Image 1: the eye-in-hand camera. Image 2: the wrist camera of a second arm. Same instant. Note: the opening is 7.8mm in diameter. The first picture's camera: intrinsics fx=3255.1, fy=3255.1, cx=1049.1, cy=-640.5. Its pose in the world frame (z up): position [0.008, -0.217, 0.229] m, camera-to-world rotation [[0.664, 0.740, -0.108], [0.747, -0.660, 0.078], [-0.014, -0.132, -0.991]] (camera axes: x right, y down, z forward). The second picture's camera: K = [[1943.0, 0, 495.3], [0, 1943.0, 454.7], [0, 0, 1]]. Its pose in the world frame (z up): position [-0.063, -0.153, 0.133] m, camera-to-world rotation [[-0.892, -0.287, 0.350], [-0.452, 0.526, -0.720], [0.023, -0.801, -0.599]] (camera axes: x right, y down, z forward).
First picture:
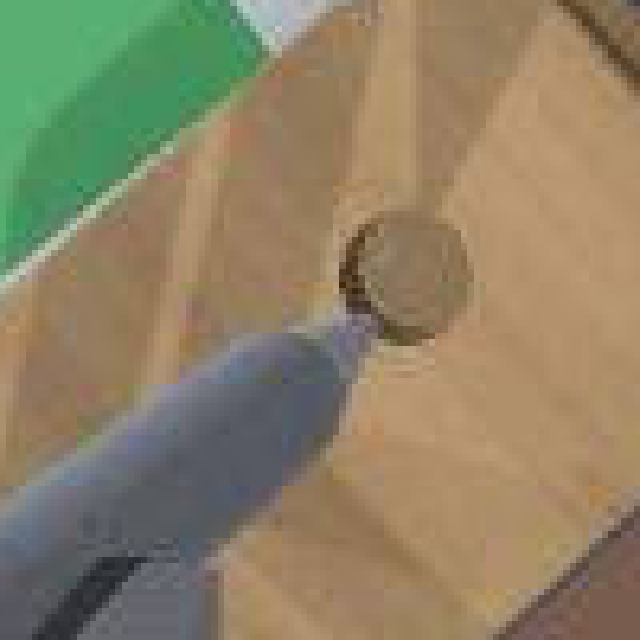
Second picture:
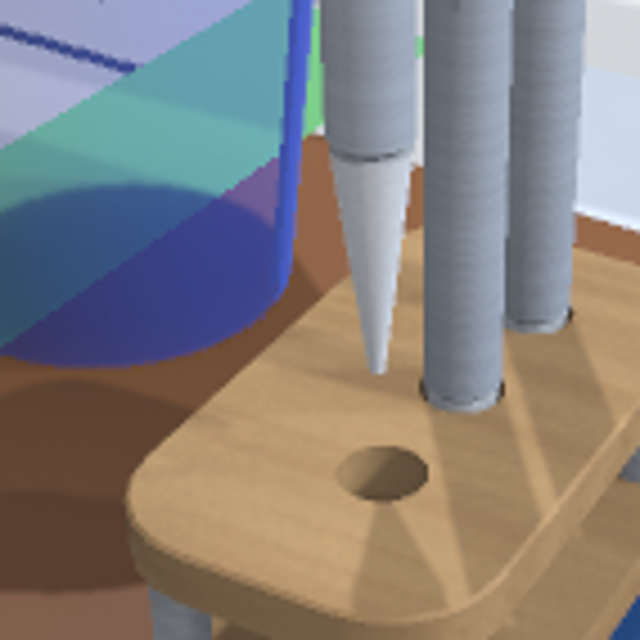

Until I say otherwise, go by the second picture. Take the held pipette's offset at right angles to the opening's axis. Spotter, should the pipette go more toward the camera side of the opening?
Yes
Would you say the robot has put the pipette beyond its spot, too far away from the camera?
Yes
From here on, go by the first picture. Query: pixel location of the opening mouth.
(405, 276)
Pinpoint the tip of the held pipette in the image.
(367, 326)
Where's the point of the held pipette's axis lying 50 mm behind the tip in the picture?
(95, 544)
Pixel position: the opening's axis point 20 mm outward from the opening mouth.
(325, 333)
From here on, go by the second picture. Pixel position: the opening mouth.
(382, 473)
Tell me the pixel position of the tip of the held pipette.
(376, 370)
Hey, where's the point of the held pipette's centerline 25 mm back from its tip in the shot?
(369, 88)
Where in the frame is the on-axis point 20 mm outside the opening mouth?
(379, 268)
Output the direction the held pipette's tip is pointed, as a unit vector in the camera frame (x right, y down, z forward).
[-0.02, 0.81, 0.59]
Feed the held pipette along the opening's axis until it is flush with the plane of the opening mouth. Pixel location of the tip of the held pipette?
(378, 464)
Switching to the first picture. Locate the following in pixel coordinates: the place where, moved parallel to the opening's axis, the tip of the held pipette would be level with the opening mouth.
(404, 299)
